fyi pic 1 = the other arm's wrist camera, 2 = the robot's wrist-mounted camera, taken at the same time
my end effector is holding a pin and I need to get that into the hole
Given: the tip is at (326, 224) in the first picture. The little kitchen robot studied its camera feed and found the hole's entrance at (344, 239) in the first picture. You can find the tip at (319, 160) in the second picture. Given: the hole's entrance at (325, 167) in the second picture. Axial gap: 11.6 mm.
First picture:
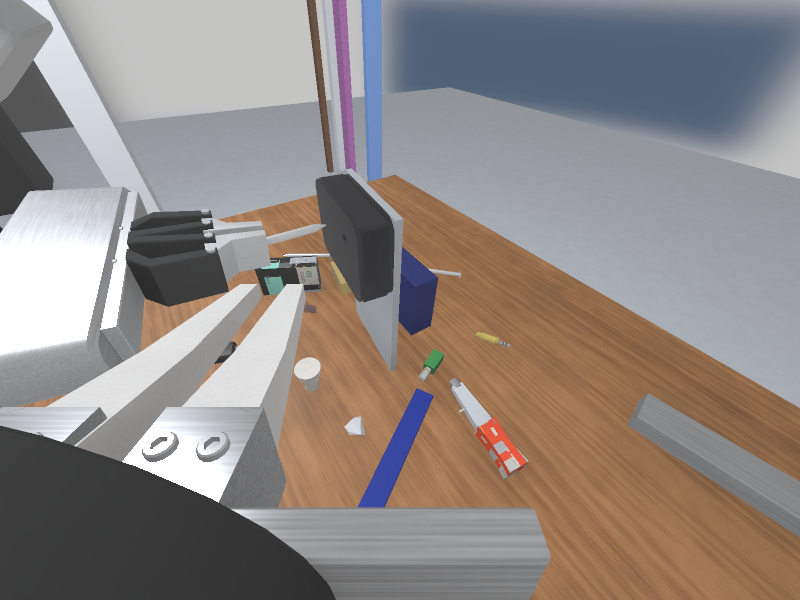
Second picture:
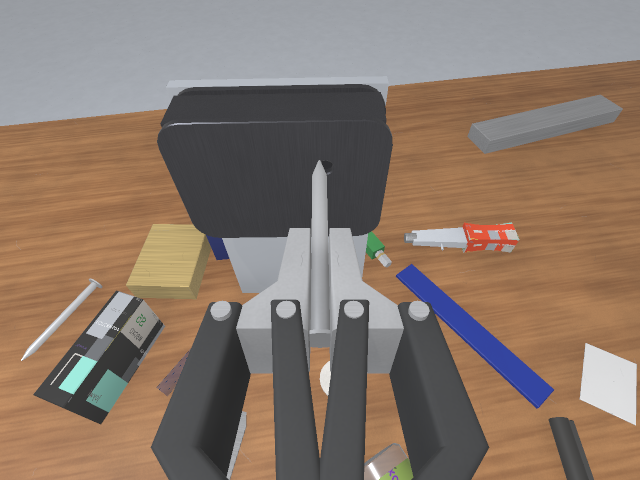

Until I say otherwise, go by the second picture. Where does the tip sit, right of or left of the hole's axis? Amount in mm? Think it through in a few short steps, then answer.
Tip at (319, 160), hole at (325, 167)
Gap along the axis ≈ 11.6 mm
Pushed straight in, it lands at (319, 142)
Its miss has a component of 5.8 px left
Scale that way ≈ 2.38 px/mm
Offset = 5.8 / 2.38 = 2.4 mm
So: left, 2.4 mm

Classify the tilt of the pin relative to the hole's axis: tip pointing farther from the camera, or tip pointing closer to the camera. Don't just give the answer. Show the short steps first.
If it were straight, the pin would be seen about 39° from end-on
It's seen about 43° from end-on
Its rear end leans 43 - 39 = 4° farther from the camera, so its tip points closer to the camera
So: closer

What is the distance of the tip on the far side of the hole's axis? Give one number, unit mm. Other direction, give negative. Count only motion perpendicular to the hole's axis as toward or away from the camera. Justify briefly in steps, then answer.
The second picture: tip at (319, 160), hole at (325, 167)
The first picture: tip at (326, 224), hole at (344, 239)
Let g be the gap along the axis, d the offset away from the second picture's camera, and s the offset to the right in the second picture
s ≈ -2.4 mm
In the second picture it looks -2.7 mm out along the axis: 0.64 g + 0.77 d + 0.01 s = -2.7
In the first picture it looks 10.0 mm out along the axis: 0.97 g + 0.14 d - 0.21 s = 10.0
Solving: g = 11.7 mm, d = -13.2 mm
So: -13.2
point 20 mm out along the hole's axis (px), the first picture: (318, 245)
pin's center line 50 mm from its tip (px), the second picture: (320, 274)
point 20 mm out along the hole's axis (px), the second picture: (325, 200)
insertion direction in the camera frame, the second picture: [0.00, -0.78, 0.62]
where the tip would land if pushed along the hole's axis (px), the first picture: (341, 221)

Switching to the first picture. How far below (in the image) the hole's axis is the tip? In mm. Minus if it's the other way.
-12.5

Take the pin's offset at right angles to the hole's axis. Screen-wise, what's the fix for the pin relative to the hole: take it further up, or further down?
Take it further down on the screen.
